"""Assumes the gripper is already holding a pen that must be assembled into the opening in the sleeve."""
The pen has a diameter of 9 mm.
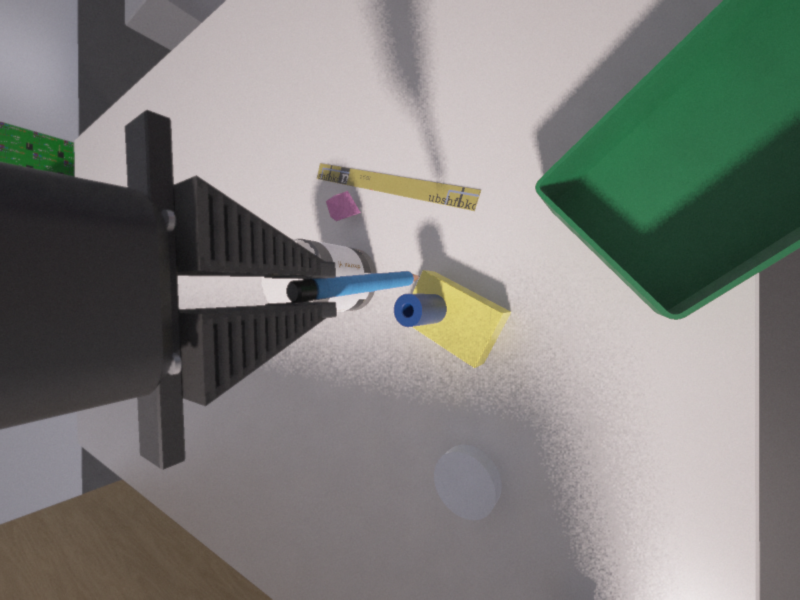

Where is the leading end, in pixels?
(419, 276)
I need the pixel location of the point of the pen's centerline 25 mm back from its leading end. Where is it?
(397, 279)
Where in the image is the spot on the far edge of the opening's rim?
(401, 310)
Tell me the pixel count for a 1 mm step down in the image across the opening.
1.4
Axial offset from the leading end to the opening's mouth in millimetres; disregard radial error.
13.5 mm
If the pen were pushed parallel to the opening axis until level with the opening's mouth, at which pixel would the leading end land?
(429, 277)
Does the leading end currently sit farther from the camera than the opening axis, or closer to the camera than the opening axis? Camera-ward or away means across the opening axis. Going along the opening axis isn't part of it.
closer
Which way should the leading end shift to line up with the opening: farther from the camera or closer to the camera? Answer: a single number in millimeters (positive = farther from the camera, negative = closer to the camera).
17.1
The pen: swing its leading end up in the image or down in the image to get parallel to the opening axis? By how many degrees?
6.4° down
